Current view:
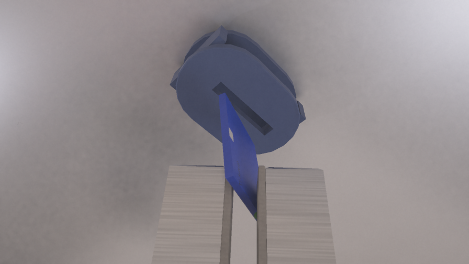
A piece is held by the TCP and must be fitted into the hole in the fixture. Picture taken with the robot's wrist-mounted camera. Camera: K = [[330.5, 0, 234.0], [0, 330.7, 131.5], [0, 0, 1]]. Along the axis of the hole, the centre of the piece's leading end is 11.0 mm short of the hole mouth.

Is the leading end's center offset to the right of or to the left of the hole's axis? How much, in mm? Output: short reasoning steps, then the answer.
Leading end at (237, 121), hole at (243, 110)
Gap along the axis ≈ 11.0 mm
Pushed straight in, it lands at (238, 103)
Its miss has a component of 5.3 px left
Scale that way ≈ 2.89 px/mm
Offset = 5.3 / 2.89 = 1.8 mm
=> left, 1.8 mm

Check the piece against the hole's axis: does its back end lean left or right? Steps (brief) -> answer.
Leading end at (237, 121)
30 mm back along its center line: (248, 198)
If it were straight, that would be at (233, 191)
The difference has a component of 15.5 px right
At about 4.07 px/mm, that's 15.5 / 4.07 = 3.8 mm
Its back end leans asin(3.8 / 30) = 7° that way, so its leading end points left
=> right

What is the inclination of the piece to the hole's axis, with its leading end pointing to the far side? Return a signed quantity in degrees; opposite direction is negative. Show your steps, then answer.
Leading end at (237, 121)
30 mm back along its center line: (248, 198)
If it were straight, that would be at (233, 191)
The difference has a component of 7.3 px to the far side
At about 2.82 px/mm, that's 7.3 / 2.82 = 2.6 mm
Its back end leans asin(2.6 / 30) = 5° that way, so its leading end points to the near side
=> -5

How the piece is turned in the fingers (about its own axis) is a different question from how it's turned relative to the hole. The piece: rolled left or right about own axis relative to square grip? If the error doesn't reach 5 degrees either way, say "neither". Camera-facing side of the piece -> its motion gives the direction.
left

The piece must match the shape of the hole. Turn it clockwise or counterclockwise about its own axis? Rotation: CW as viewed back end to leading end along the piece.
counterclockwise

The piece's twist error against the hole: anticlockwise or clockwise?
The twist error is clockwise.

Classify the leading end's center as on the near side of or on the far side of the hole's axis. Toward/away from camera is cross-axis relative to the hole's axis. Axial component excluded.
near side

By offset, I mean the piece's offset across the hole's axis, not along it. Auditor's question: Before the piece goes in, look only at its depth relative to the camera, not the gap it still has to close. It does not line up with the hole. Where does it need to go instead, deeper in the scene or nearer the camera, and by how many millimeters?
Deeper in the scene, 2.6 mm

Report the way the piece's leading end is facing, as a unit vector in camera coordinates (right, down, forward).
[-0.08, -0.66, 0.75]
